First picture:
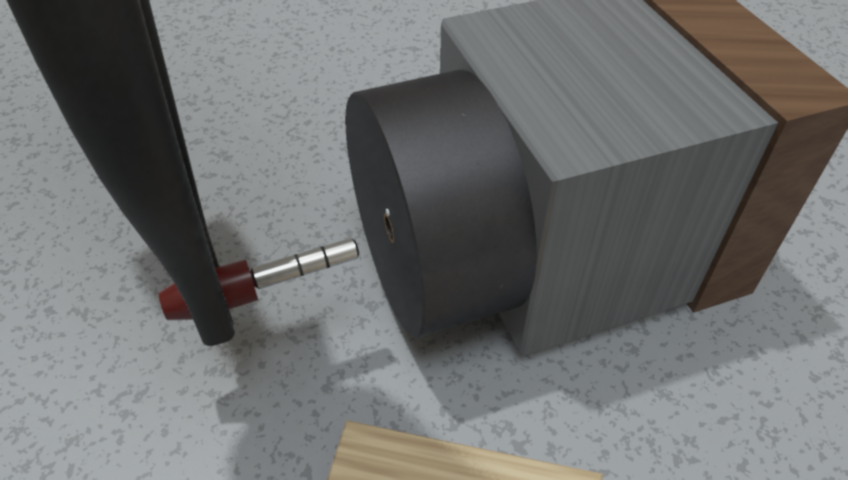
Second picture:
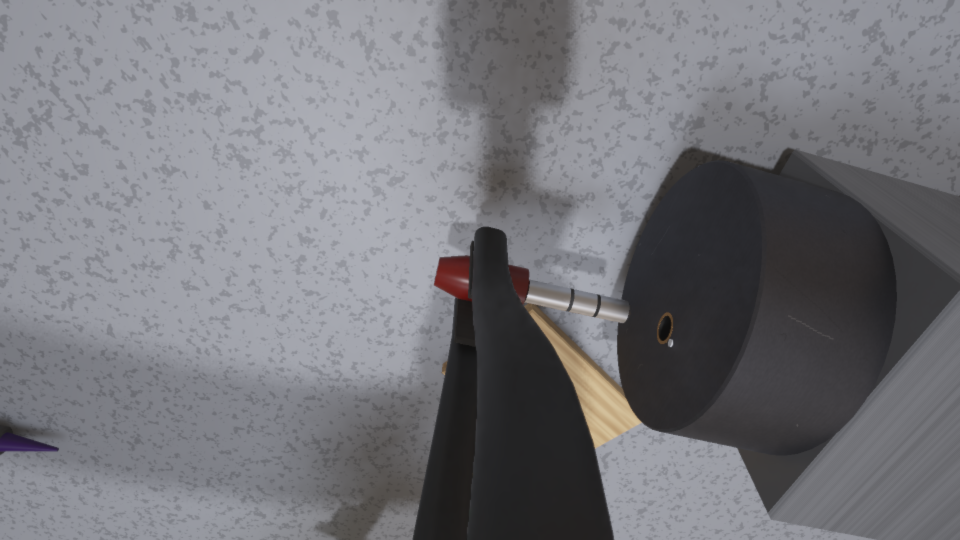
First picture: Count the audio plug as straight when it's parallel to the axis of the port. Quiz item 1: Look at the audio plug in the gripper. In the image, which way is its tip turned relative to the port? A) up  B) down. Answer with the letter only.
A
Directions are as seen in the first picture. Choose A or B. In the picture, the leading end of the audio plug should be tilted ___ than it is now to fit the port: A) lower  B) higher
A
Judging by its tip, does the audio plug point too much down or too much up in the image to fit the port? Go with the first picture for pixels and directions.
up
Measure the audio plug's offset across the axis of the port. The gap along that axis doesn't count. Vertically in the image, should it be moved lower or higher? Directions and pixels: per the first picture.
Higher
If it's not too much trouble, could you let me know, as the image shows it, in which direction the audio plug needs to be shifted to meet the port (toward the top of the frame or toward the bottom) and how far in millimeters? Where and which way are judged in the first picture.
Toward the top of the frame, 3.0 mm
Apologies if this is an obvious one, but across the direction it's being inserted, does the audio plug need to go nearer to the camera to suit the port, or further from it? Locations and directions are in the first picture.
nearer
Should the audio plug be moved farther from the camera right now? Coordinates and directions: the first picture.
No
